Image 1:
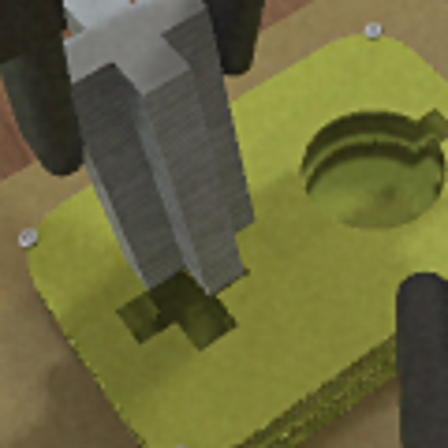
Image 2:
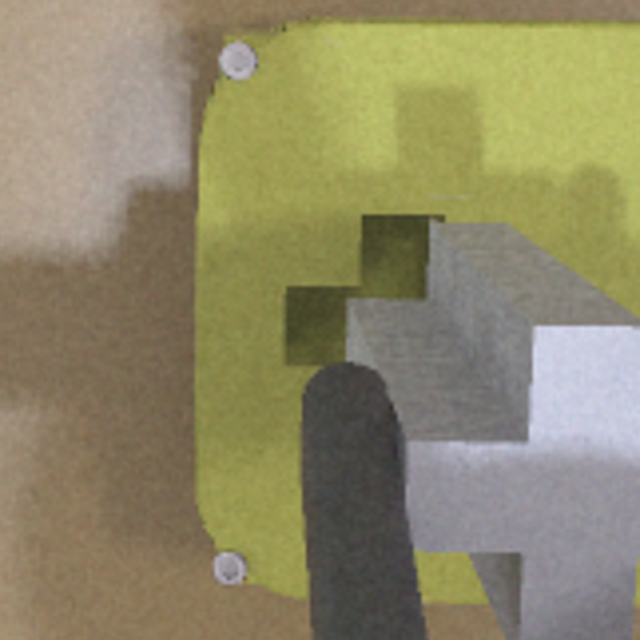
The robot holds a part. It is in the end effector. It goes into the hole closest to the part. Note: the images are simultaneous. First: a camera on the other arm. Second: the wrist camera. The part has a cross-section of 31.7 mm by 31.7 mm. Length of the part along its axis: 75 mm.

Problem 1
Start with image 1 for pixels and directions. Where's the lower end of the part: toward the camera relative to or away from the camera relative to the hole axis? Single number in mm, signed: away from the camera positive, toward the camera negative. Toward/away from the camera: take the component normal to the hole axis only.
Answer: 4
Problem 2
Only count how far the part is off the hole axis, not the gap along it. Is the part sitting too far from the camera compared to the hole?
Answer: Yes
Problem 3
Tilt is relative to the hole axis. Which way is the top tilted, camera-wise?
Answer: Away from the camera.
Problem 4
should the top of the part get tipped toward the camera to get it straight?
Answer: yes
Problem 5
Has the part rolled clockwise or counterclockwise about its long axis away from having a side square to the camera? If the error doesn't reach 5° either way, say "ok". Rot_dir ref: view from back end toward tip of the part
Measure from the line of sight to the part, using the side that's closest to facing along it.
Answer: counterclockwise
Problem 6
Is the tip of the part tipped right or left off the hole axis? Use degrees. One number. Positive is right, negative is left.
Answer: 1
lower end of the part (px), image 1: (192, 241)
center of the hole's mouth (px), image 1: (183, 291)
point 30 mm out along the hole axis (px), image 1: (163, 231)
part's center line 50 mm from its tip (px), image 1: (149, 114)
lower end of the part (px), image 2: (463, 337)
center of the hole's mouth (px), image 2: (399, 328)
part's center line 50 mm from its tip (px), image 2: (531, 430)
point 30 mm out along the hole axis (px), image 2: (425, 381)
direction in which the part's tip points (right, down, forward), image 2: [0.03, -0.16, 0.99]
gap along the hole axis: 15 mm
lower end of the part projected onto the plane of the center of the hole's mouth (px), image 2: (447, 313)
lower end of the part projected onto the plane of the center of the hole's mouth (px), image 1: (200, 270)
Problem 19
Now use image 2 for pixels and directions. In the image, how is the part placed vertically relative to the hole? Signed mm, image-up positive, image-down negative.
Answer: +2 mm
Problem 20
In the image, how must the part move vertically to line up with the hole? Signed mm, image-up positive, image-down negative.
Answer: -2 mm
